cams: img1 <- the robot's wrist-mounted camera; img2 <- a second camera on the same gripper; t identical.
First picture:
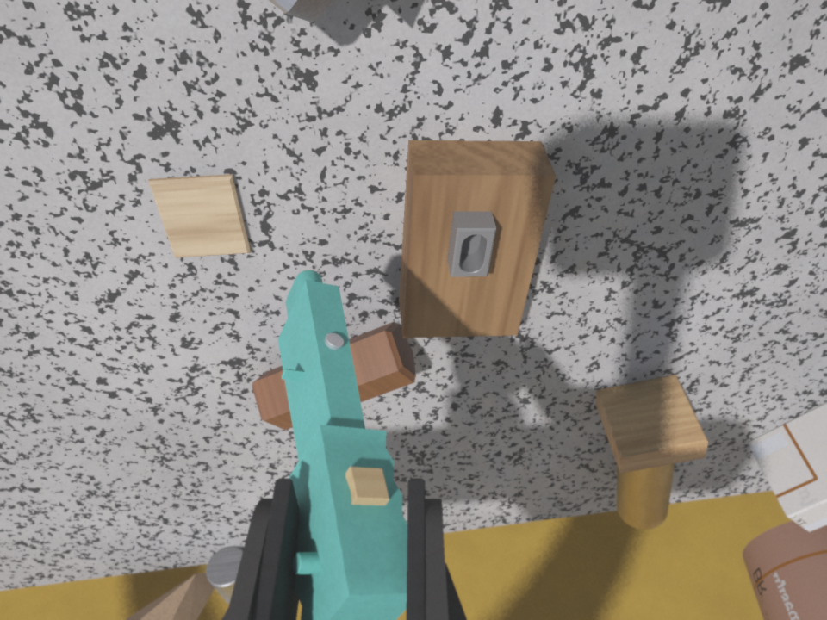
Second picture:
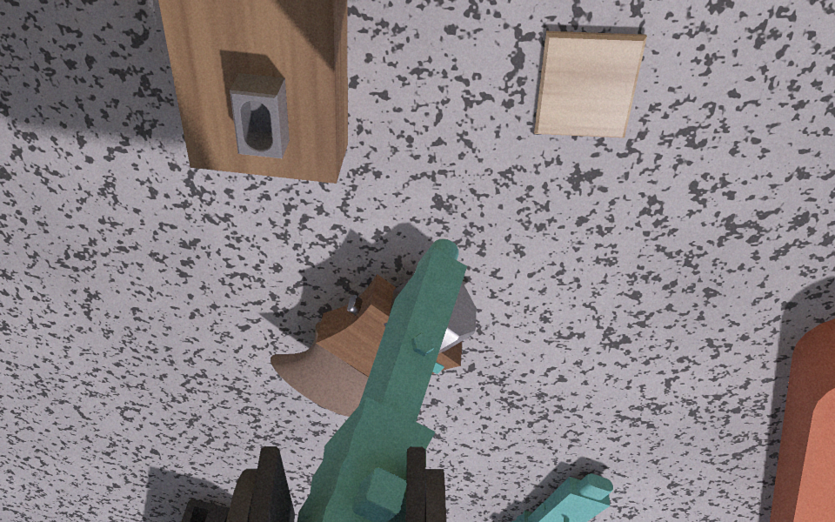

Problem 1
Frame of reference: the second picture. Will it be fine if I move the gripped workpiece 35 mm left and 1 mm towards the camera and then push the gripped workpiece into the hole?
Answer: No. Swing the gripped workpiece's back end 8 degrees right, pivoting on its tip. Roll it 23 degrees counterclockwise, as seen from its back end. Then make that move, and guide it straight in.
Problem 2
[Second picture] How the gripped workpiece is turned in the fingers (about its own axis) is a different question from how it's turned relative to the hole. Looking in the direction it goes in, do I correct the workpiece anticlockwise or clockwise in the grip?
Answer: anticlockwise
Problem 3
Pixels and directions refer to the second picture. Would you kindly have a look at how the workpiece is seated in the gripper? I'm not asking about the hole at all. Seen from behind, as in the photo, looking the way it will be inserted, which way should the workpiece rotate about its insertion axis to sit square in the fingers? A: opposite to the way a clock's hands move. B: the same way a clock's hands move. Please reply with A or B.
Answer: A
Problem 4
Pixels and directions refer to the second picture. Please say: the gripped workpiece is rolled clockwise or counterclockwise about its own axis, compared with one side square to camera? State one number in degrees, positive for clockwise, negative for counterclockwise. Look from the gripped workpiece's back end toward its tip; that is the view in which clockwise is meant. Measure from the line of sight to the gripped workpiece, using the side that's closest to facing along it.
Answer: +14
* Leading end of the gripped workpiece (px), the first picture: [303, 289]
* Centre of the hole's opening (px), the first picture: [473, 254]
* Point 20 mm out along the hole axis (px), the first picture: [489, 322]
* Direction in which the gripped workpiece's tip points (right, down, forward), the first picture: [-0.24, -0.69, 0.69]
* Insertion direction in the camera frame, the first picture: [-0.09, -0.70, 0.71]
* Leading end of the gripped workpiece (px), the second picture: [438, 257]
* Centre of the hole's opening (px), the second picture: [256, 126]
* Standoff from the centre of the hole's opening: 19 mm
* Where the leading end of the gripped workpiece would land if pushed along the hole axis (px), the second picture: [446, 185]
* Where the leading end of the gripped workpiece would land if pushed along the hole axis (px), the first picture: [306, 223]
